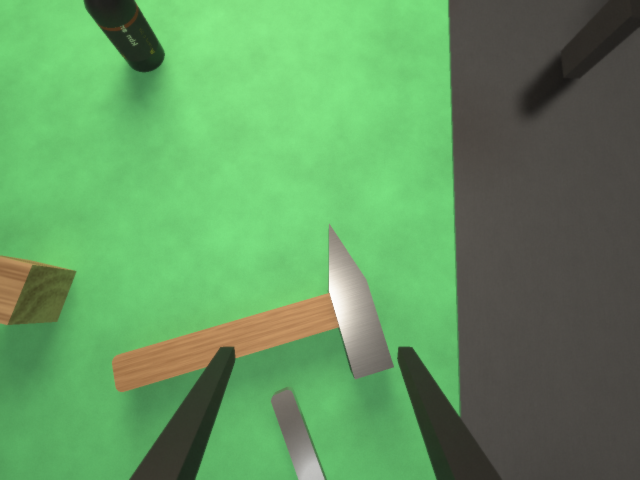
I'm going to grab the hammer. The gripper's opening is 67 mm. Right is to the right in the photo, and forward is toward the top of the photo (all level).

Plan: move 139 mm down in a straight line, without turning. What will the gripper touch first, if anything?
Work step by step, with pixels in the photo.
Path of the gripper's tip: (316, 352) to (316, 328)
Height above the table: 153 mm to 14 mm
After 119 mm, a finger hits the hammer at (359, 333).
Answer: The hammer
